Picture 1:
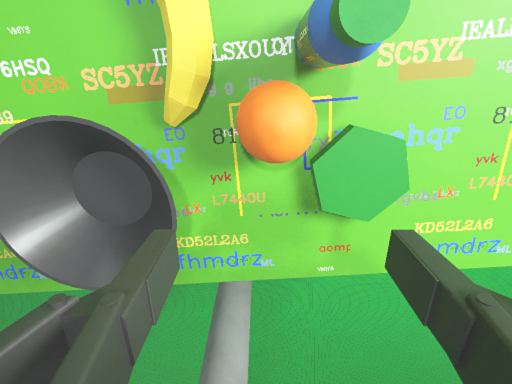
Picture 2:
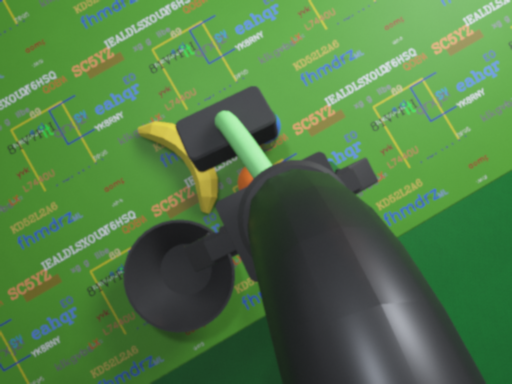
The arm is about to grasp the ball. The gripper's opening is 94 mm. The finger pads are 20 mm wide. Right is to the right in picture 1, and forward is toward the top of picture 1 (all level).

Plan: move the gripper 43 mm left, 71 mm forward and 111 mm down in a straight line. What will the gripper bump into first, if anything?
The ball
